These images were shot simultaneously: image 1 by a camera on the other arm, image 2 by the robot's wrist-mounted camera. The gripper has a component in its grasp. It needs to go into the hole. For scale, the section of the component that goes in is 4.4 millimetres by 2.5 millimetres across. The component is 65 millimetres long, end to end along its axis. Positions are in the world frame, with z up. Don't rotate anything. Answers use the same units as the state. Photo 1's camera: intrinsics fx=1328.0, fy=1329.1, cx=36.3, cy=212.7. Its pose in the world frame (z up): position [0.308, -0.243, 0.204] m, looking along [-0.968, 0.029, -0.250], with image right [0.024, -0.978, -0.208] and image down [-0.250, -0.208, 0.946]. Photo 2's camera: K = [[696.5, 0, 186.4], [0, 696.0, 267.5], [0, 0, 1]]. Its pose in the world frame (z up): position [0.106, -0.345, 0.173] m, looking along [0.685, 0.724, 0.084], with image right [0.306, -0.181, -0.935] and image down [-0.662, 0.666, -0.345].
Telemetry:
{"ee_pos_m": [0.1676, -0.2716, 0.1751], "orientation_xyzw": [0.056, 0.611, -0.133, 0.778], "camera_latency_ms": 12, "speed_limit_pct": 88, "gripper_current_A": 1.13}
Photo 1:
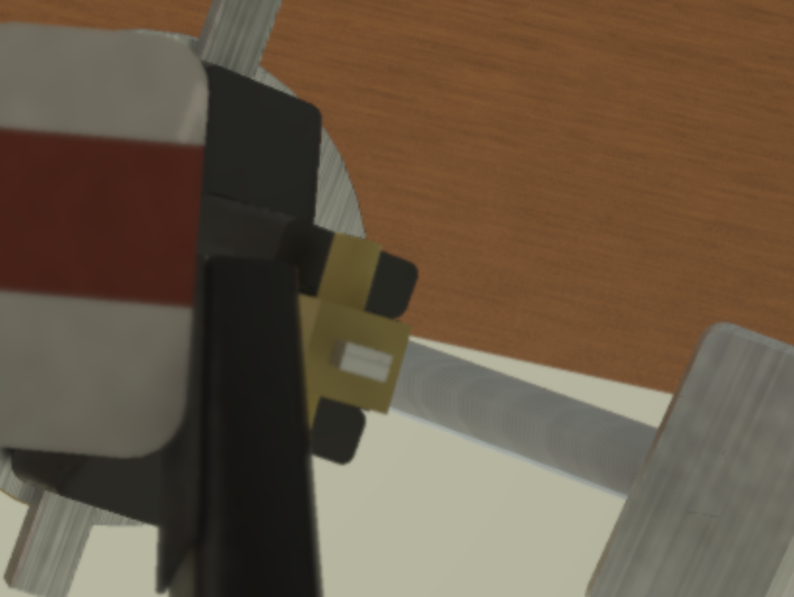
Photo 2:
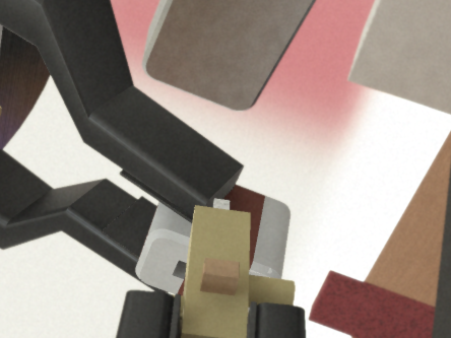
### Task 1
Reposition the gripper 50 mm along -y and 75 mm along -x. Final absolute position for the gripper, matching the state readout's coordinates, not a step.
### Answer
[0.0926, -0.3216, 0.1751]

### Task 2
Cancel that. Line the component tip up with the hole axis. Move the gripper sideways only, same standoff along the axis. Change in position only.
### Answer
[-0.0004, 0.0271, 0.0035]
